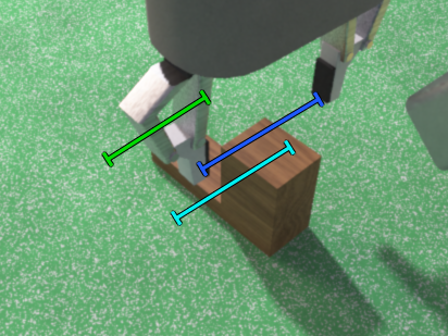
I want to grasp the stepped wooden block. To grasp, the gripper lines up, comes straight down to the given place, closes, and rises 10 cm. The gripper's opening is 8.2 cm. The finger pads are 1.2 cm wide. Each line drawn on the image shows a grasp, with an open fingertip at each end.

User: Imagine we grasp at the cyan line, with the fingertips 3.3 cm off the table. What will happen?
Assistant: It's held firmly, and lifts cleanly.
